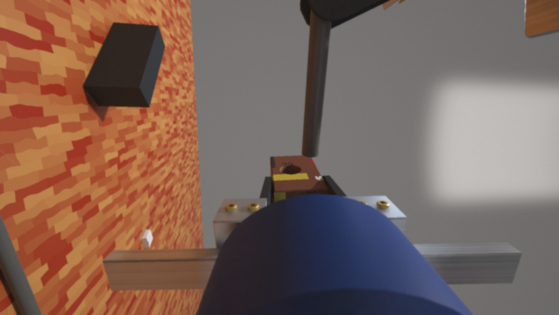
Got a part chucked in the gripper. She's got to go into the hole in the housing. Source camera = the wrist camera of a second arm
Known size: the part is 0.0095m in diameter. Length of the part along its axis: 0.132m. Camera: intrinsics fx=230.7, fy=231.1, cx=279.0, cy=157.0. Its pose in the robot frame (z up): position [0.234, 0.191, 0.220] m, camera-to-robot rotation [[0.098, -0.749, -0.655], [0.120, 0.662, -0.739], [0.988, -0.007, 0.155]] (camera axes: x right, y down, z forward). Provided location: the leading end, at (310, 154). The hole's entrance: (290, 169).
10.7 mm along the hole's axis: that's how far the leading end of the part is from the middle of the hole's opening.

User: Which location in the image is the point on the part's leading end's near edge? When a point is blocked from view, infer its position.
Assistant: (310, 157)
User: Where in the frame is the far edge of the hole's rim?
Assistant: (291, 165)
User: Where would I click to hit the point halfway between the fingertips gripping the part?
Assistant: (306, 10)
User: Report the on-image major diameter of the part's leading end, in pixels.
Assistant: 17 px
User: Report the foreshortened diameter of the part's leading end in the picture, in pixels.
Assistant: 6 px
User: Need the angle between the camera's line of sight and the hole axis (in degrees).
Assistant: 63°
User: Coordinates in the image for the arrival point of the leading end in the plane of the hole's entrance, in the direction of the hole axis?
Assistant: (309, 171)
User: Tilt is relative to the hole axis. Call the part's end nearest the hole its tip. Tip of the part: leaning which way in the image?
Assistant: Left
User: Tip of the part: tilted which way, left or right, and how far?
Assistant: 2° to the left
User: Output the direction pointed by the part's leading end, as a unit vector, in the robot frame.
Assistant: [-0.95, 0.31, 0.03]
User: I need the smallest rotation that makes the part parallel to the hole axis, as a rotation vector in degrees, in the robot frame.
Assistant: [1, 2, 0]
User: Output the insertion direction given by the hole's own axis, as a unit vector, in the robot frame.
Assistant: [-0.95, 0.31, 0.07]
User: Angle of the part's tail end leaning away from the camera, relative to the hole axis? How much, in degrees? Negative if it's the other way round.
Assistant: 0
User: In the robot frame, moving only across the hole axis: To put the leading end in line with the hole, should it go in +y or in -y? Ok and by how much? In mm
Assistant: -y, 3.3 mm
